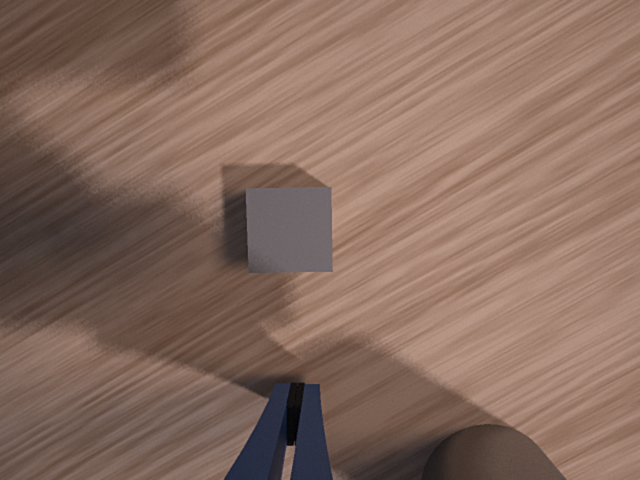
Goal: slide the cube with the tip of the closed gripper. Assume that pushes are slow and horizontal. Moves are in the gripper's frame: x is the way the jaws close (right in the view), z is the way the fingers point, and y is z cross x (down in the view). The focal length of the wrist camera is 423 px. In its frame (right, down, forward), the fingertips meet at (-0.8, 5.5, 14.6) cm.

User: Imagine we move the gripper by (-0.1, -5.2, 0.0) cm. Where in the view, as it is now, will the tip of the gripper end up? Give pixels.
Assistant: (294, 250)

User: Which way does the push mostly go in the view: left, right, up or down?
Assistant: up

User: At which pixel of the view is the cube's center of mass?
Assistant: (293, 227)

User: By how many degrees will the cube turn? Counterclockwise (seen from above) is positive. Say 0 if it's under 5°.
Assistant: 0
